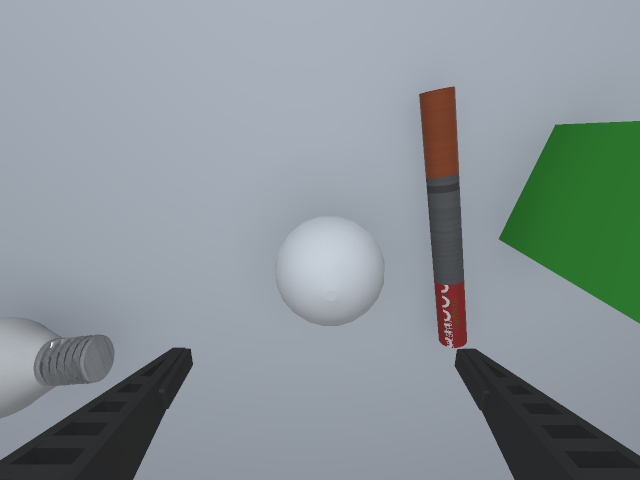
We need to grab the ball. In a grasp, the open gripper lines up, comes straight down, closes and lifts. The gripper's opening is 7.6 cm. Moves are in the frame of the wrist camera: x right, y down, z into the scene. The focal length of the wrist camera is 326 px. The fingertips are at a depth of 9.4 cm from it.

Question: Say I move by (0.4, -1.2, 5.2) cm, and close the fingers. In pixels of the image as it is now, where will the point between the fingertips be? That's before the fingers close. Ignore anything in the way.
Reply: (331, 289)

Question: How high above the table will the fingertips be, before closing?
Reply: 4.6 cm

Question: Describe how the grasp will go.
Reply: It slips out of the fingers as they lift.
